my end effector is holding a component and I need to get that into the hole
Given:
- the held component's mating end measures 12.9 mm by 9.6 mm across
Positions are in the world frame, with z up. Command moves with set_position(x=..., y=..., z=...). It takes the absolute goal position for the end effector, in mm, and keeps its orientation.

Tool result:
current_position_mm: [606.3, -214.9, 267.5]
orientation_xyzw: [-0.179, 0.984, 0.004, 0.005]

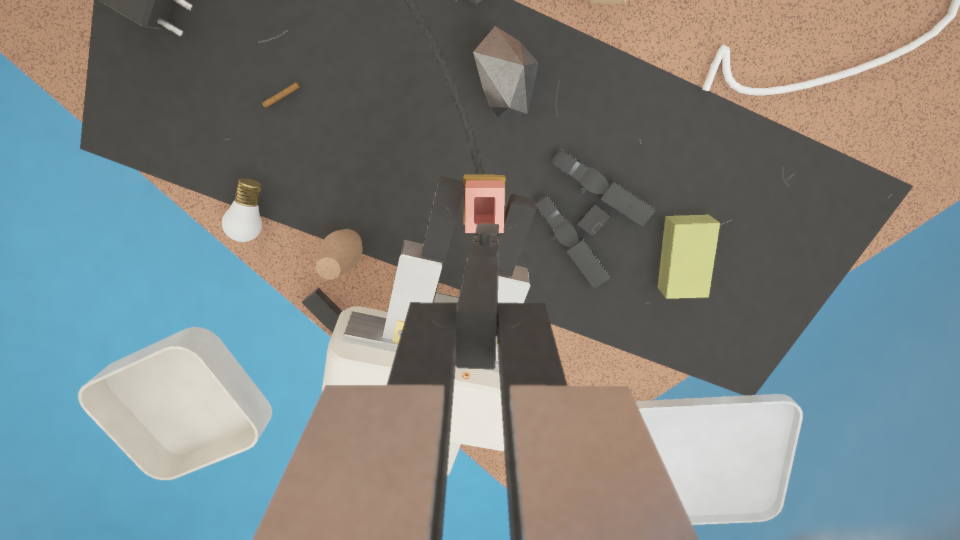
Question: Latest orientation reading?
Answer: [-0.179, 0.984, 0.004, 0.005]
